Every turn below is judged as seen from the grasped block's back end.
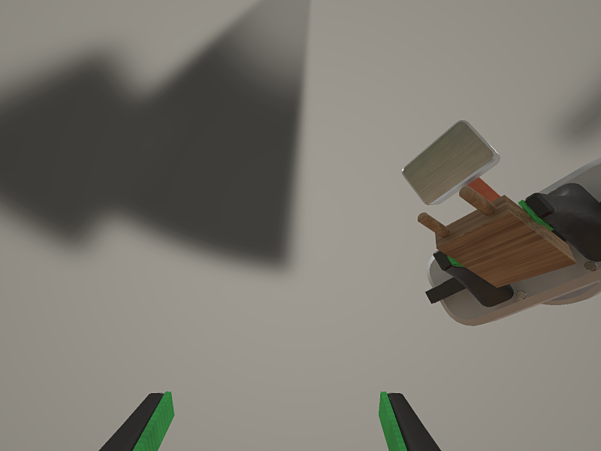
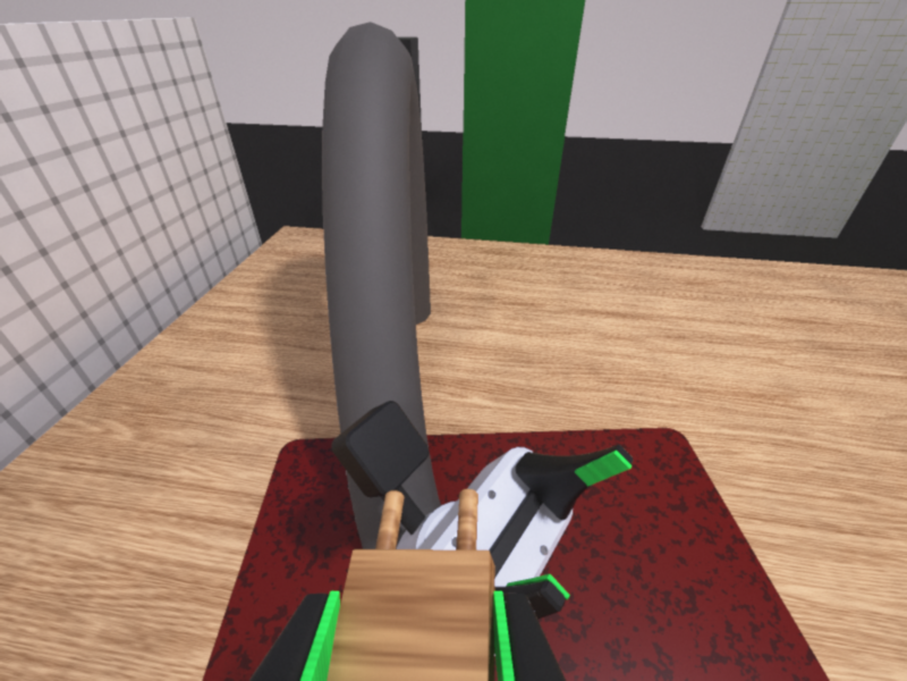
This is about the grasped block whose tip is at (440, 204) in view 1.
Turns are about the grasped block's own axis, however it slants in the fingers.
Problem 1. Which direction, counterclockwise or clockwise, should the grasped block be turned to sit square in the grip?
Clockwise
